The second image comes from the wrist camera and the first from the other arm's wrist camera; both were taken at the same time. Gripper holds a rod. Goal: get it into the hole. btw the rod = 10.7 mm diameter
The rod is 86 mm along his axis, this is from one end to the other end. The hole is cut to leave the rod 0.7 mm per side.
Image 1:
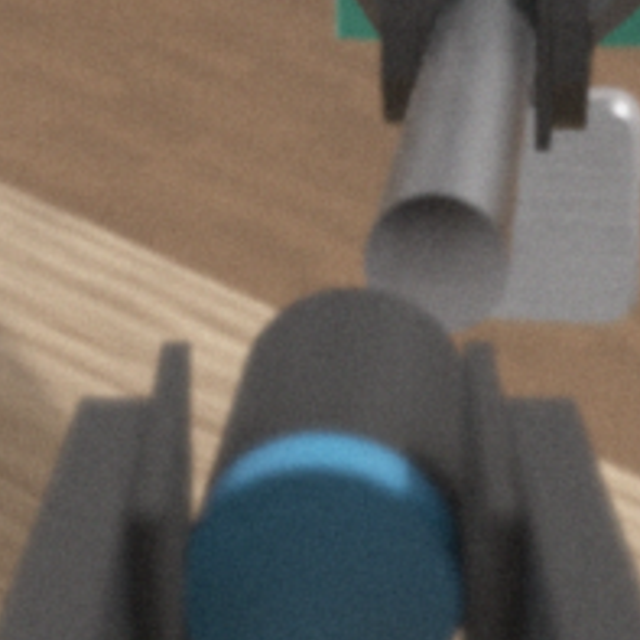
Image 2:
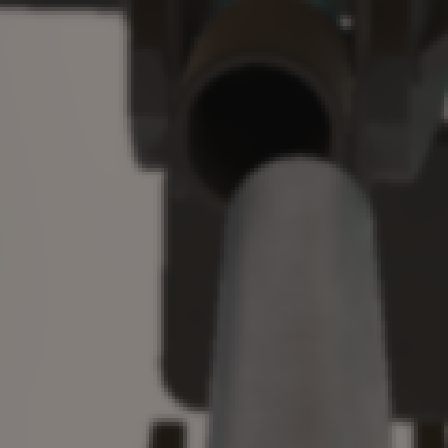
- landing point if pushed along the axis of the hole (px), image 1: (423, 387)
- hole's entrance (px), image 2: (257, 136)
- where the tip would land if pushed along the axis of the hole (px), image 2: (310, 145)
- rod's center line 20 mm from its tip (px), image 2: (299, 315)
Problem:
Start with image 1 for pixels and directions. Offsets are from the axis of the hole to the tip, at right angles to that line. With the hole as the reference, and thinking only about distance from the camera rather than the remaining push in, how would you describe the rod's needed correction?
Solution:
Further from the camera
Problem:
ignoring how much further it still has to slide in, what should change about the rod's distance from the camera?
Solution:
make it farther
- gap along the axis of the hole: 24 mm
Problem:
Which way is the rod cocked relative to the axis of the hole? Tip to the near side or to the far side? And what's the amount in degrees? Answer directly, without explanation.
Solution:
0.3 deg to the far side
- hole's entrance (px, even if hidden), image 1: (355, 396)
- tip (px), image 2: (299, 228)
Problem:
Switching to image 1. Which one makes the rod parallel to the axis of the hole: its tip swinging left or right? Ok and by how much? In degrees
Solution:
2.1 deg right
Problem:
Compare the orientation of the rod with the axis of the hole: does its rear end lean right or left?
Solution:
right
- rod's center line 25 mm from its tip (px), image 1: (457, 166)
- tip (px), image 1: (436, 264)
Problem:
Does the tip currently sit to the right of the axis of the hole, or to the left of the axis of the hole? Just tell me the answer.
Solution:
right
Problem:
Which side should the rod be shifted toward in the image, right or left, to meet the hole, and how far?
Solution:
Left, 4 mm
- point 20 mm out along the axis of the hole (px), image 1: (373, 290)
